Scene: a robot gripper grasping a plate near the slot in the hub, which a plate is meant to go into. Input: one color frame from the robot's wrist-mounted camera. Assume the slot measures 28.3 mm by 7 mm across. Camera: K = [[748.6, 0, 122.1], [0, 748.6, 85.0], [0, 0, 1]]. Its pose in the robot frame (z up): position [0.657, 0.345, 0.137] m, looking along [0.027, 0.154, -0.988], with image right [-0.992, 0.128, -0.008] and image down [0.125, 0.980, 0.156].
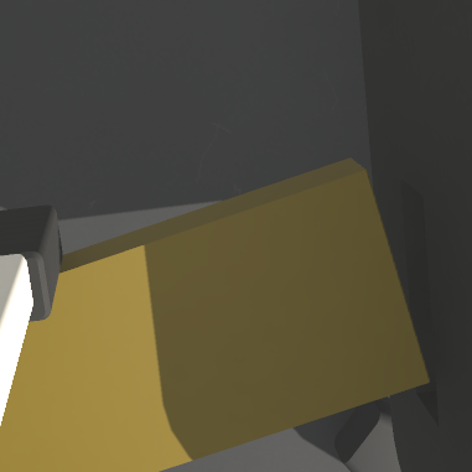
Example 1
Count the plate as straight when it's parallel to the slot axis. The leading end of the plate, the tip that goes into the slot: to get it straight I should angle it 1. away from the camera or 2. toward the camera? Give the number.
1
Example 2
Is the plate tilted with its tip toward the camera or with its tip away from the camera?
It's tilted 4° with its tip toward the camera.
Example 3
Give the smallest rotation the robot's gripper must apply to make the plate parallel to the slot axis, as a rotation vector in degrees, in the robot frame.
[0, 2, -12]
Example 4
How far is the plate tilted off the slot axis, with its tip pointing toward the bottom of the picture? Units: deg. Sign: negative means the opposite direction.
-11
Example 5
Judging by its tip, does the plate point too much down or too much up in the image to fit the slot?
up
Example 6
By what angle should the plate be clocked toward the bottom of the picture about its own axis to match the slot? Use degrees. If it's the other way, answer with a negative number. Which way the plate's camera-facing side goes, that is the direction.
-1
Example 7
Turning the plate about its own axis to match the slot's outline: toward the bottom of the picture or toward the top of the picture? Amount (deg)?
up, 1°
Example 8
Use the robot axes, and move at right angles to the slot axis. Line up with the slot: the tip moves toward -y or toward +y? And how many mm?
+y, 5.7 mm
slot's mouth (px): x=419, y=300
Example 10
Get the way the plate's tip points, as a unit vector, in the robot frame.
[-0.98, -0.20, -0.03]
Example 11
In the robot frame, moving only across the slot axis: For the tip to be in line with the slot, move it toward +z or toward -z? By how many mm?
-z, 2.8 mm
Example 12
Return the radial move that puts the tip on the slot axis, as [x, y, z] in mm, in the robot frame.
[0.0, 5.7, -2.8]
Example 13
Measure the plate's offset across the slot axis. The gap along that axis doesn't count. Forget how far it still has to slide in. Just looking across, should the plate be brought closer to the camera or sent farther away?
farther away
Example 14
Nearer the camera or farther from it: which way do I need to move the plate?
Farther from it.
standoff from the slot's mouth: 3.9 mm
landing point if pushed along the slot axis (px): x=425, y=265
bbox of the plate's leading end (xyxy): [351, 157, 431, 382]
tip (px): x=391, y=269
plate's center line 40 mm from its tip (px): x=59, y=379
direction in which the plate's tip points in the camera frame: [0.95, -0.33, -0.03]
